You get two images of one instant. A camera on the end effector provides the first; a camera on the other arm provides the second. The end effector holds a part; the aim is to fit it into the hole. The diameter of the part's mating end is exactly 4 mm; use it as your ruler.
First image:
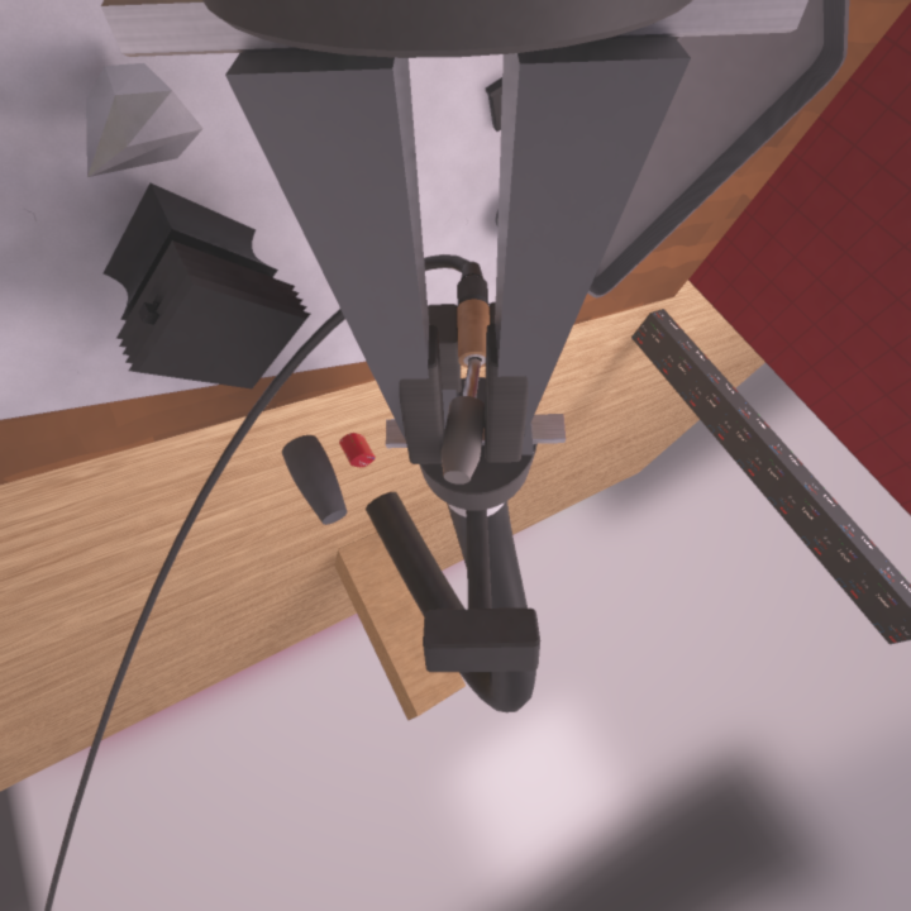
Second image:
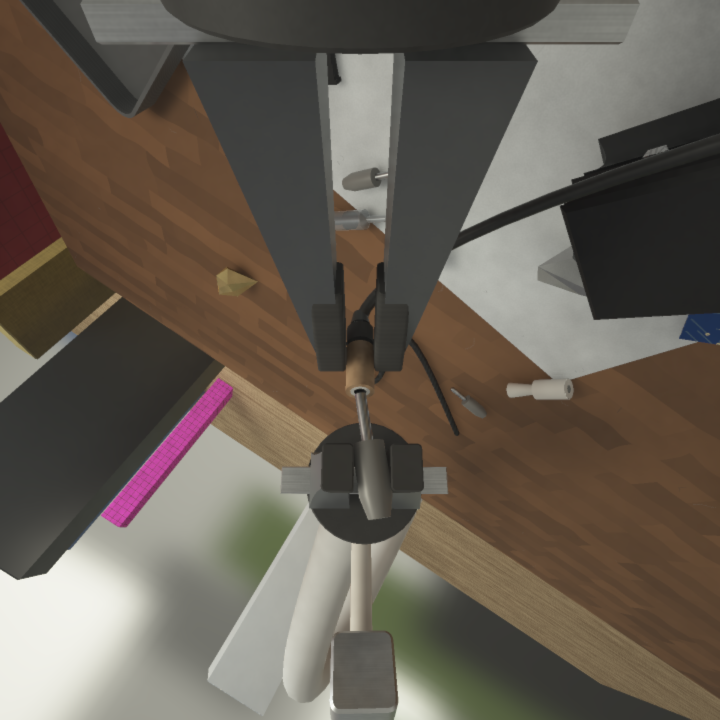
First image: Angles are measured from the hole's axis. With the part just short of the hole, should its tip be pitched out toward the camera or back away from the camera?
Out toward the camera
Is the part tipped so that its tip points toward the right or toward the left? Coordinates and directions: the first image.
Its tip points toward the right.
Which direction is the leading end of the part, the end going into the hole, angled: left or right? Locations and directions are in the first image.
right
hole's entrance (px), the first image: (474, 360)
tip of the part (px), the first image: (474, 361)
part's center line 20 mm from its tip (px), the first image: (466, 412)
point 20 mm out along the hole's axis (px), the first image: (476, 418)
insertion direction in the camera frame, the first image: [-0.02, -0.94, 0.35]
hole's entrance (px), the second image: (360, 391)
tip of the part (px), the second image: (360, 392)
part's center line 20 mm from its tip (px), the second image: (368, 449)
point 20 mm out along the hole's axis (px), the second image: (360, 444)
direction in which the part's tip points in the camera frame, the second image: [-0.15, -0.91, 0.38]
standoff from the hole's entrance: 0.4 mm
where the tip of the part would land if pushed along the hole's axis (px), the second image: (360, 391)
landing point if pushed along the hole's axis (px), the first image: (474, 360)
